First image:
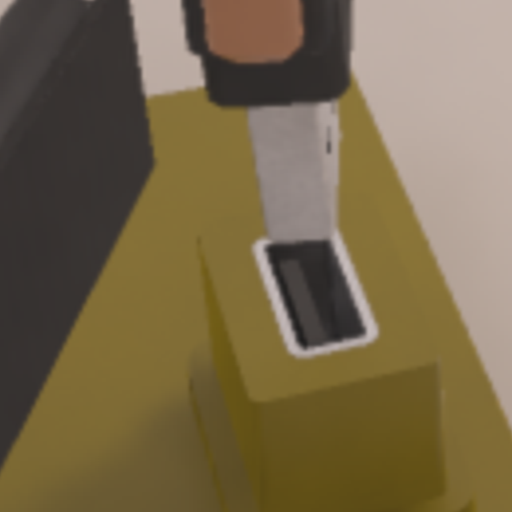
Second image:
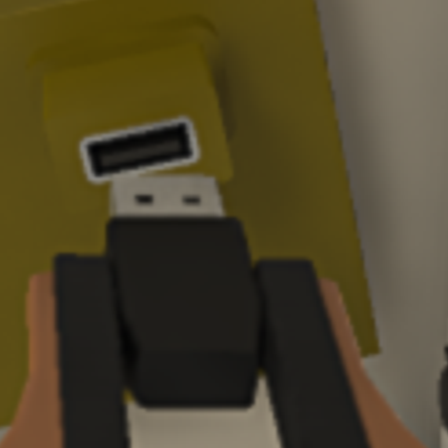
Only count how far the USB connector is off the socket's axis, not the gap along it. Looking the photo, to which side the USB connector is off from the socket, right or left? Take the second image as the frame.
Right
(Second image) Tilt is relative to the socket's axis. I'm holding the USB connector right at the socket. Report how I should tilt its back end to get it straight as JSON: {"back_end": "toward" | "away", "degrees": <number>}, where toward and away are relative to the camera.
{"back_end": "toward", "degrees": 2}
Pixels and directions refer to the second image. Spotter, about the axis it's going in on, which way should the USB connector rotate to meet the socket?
Counterclockwise
